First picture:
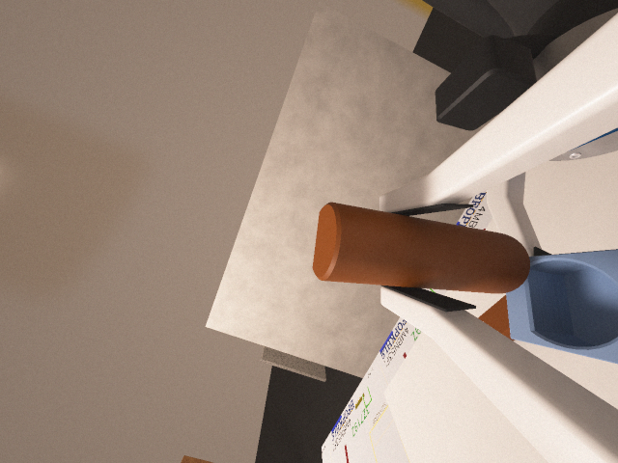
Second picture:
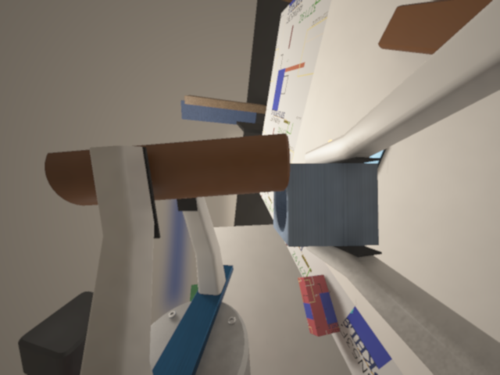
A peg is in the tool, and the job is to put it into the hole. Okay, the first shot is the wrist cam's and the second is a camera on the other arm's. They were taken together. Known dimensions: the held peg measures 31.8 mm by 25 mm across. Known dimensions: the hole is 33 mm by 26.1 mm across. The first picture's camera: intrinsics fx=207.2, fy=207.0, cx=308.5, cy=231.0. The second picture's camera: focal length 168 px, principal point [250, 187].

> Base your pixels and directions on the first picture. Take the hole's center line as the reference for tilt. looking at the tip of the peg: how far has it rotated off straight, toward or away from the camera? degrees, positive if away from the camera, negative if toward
+5°
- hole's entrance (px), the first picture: [558, 300]
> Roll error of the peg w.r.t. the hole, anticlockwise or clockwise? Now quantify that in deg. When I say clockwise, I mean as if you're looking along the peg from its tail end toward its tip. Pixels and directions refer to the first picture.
clockwise, 11°
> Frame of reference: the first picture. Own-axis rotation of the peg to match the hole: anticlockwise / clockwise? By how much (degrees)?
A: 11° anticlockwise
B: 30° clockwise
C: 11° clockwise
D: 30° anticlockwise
A
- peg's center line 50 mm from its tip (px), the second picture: [177, 165]
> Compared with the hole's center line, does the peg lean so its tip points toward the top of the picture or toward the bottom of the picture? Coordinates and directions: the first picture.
up
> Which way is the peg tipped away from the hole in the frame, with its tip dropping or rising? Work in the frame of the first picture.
rising
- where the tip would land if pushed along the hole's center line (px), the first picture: [495, 263]
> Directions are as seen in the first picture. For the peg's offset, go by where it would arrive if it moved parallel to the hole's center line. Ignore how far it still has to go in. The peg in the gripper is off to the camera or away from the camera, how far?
Away from the camera, 25.3 mm.
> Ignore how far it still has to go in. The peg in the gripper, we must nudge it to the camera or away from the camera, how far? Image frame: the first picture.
To the camera, 25.3 mm.
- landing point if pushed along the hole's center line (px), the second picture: [286, 156]
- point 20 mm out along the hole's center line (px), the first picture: [519, 294]
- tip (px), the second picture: [283, 156]
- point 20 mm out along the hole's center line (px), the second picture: [243, 202]
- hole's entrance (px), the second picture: [279, 202]
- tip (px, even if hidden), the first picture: [492, 262]
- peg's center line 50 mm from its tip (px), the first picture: [414, 252]
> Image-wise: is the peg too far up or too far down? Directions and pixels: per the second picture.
Too far up
